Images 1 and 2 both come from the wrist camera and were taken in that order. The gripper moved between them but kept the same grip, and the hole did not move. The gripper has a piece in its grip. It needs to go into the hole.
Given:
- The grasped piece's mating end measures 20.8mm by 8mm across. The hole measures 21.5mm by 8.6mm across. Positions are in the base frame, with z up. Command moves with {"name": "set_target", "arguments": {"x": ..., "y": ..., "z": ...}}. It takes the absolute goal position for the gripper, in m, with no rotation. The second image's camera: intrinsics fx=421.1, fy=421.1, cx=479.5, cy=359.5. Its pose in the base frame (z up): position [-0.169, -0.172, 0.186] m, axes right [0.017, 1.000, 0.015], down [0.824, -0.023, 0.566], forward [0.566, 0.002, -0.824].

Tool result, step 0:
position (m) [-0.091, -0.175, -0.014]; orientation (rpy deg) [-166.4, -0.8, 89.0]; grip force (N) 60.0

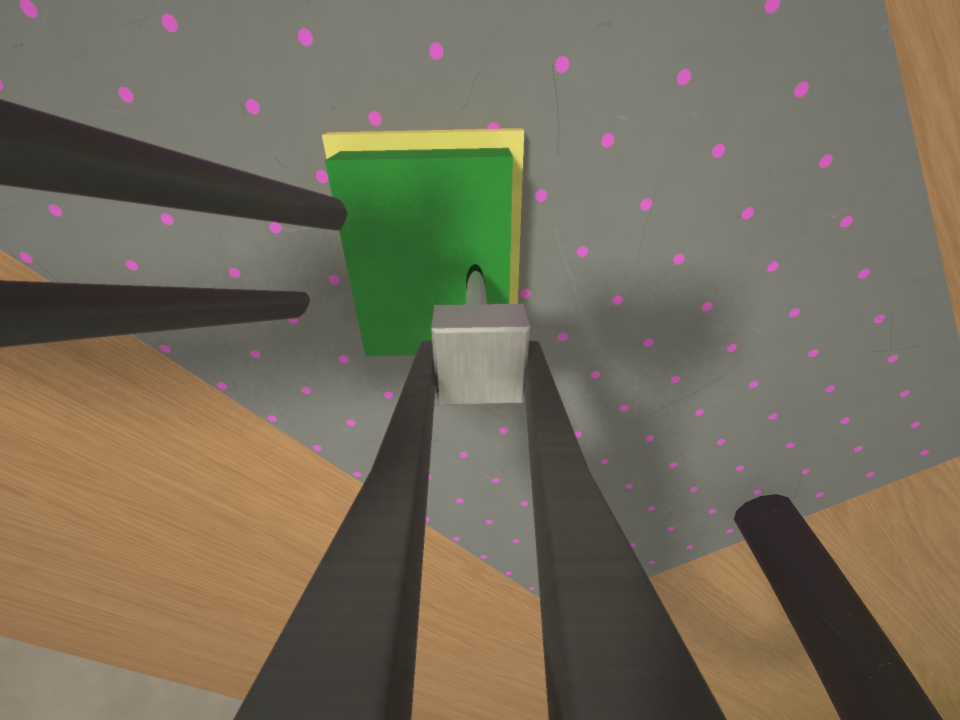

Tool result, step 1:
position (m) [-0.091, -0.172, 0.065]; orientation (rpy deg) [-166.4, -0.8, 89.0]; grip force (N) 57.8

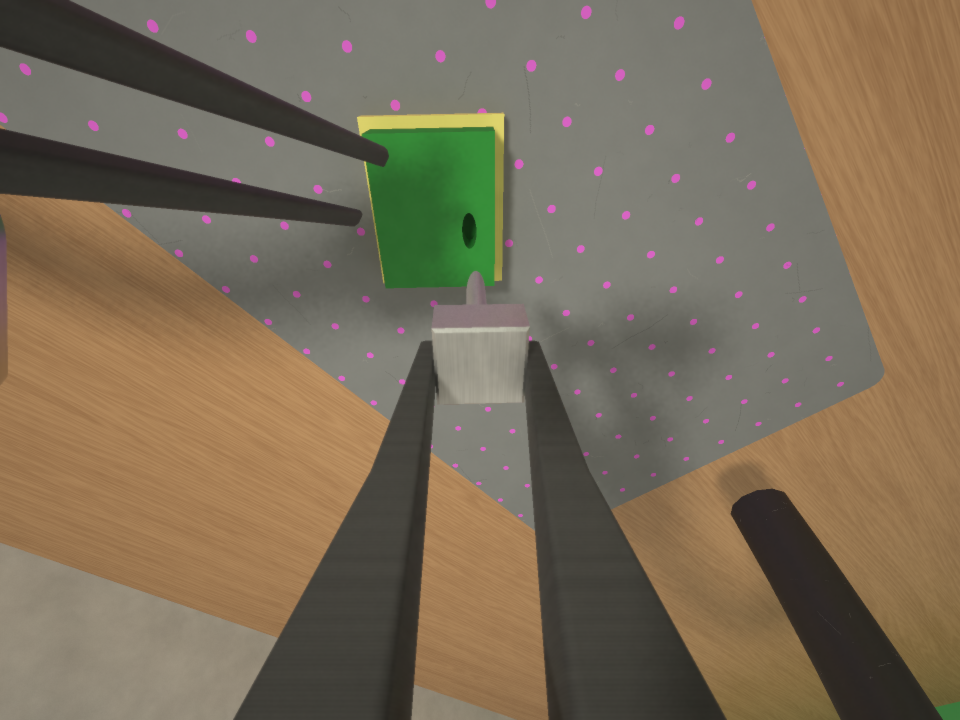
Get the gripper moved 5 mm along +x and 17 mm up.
{"name": "set_target", "arguments": {"x": -0.086, "y": -0.172, "z": 0.082}}

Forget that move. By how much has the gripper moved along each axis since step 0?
[0.000, 0.003, 0.079]
